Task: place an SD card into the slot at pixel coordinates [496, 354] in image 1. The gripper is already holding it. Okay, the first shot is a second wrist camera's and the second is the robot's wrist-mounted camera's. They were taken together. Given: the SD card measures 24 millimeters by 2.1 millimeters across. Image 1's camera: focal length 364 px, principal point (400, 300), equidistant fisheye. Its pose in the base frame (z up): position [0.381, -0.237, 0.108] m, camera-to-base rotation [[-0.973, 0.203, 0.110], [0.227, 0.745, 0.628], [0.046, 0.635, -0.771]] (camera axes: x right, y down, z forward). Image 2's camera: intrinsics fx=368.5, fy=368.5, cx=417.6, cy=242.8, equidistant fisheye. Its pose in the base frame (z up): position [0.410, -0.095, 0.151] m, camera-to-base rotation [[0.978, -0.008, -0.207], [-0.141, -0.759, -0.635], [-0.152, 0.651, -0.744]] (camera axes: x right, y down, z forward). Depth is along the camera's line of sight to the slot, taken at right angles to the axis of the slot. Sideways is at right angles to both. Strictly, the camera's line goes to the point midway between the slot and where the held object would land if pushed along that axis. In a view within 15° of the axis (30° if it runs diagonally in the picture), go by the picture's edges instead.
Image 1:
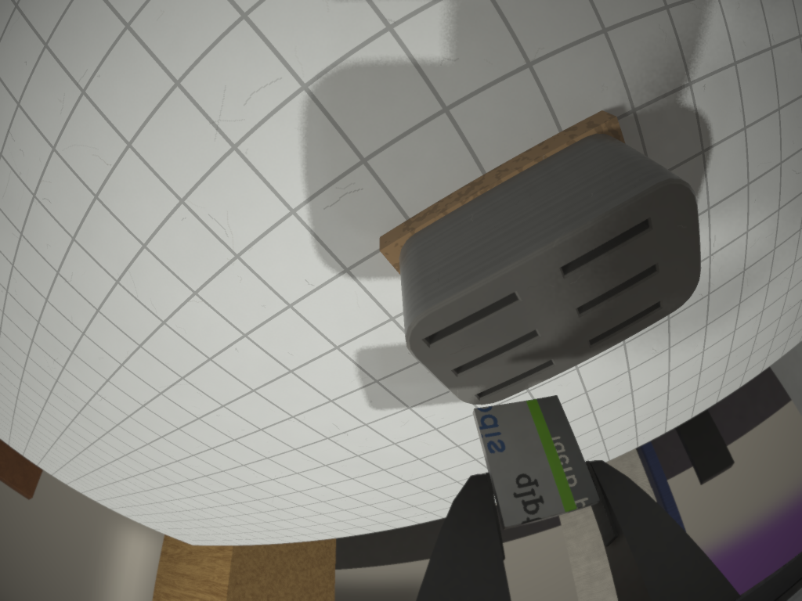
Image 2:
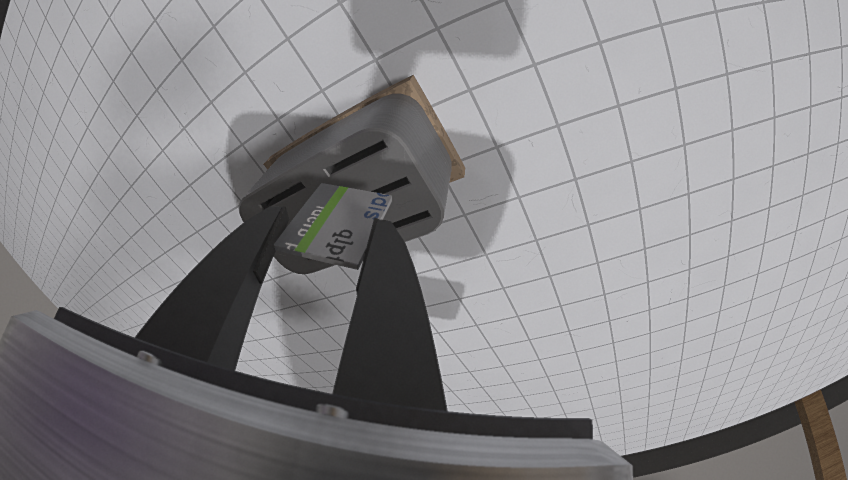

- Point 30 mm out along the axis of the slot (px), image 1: (524, 454)
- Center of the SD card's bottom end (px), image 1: (516, 403)
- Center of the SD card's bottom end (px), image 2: (356, 191)

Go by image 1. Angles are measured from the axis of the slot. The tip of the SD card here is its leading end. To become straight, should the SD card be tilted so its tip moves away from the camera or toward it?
It should be tilted so its tip moves away from the camera.
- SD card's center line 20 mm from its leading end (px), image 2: (331, 229)
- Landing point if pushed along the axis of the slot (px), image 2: (365, 173)

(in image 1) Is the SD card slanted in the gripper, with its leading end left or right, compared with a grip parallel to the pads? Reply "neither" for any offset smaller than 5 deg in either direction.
Left
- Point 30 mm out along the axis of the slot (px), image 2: (353, 249)
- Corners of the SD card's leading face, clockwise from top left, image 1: (473, 408), (556, 394), (554, 398), (472, 412)
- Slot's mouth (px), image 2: (377, 193)

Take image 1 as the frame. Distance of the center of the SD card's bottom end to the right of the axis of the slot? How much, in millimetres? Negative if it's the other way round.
+1.4

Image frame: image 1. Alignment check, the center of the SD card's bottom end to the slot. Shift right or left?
Left

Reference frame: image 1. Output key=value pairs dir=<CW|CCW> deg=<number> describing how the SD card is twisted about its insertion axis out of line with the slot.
dir=CW deg=34

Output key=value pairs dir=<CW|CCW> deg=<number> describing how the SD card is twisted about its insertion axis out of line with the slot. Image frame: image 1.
dir=CW deg=34

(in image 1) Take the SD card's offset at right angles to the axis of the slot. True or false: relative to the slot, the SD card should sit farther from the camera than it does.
False

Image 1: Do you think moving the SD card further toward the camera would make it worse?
No
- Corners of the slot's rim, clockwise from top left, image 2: (348, 201), (405, 177), (409, 184), (352, 207)
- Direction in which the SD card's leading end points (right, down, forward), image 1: [-0.11, -0.64, 0.76]
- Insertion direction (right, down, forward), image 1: [-0.05, -0.64, 0.77]
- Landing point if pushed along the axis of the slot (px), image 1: (506, 370)
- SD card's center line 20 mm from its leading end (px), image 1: (539, 470)
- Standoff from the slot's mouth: 11.4 mm
